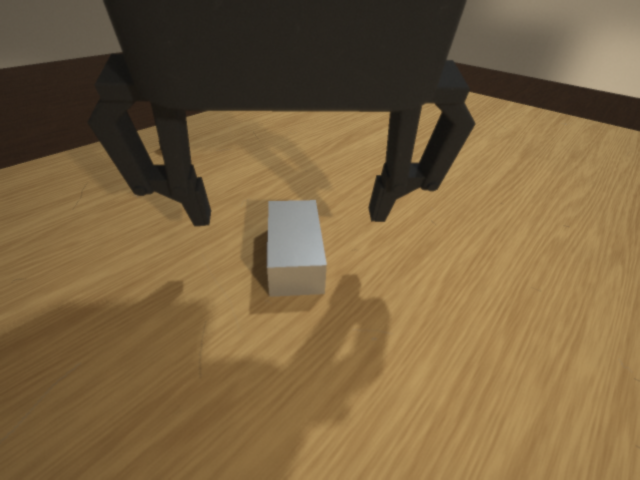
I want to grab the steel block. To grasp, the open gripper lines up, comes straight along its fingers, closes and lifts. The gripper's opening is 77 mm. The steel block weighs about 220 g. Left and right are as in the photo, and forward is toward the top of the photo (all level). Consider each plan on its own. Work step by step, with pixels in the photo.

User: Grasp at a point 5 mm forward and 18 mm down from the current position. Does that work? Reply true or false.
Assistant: Open fingertips: [217, 241] and [363, 237]
Their height above the table: 11 mm
Way in: clear.
The fingers overlap it by 10 mm from their tips.
Width at the pads: 26 mm
Once gripped, the pads press on it head-on.
Weight: about 220 g
Center of mass: [294, 244]
The pads can hold that.
Answer: true

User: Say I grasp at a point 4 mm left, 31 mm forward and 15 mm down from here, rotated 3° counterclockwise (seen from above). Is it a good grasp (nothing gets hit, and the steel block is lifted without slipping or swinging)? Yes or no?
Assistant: Open fingertips: [219, 209] and [353, 203]
Their height above the table: 15 mm
Way in: clear.
The fingers overlap it by 6 mm from their tips.
Width at the pads: 26 mm
Once gripped, the pads press on it head-on.
Weight: about 220 g
Center of mass: [294, 244]
The pads can hold that.
Answer: Yes

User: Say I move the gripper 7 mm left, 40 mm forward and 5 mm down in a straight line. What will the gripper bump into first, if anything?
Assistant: Path of the gripper's tip: [291, 216] to [283, 184]
Height above the table: 29 mm to 24 mm
Nothing is in the way.
Answer: Nothing

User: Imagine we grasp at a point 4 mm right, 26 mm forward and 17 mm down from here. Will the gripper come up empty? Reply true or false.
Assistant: Open fingertips: [234, 216] and [368, 213]
Their height above the table: 12 mm
Way in: clear.
The fingers overlap it by 8 mm from their tips.
Width at the pads: 27 mm
Once gripped, the pads press on it head-on.
Weight: about 220 g
Center of mass: [294, 244]
The pads can hold that.
Answer: false

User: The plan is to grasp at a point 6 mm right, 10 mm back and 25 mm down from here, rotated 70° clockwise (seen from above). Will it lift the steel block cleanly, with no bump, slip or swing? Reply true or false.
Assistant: Open fingertips: [276, 227] and [337, 324]
Their height above the table: 4 mm
Way in: a finger hits the steel block at [268, 207].
Answer: false

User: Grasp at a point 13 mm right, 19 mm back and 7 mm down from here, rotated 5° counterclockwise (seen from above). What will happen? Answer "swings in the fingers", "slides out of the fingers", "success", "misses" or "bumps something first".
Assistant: Open fingertips: [230, 262] and [397, 248]
Their height above the table: 22 mm
Way in: clear.
Between the pads: nothing. They close 2 mm short of it.
Answer: misses

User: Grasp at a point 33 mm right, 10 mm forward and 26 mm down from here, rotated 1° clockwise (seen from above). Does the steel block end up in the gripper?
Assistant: Open fingertips: [282, 247] and [420, 245]
Their height above the table: 4 mm
Way in: a finger hits the steel block at [267, 235].
Answer: No.
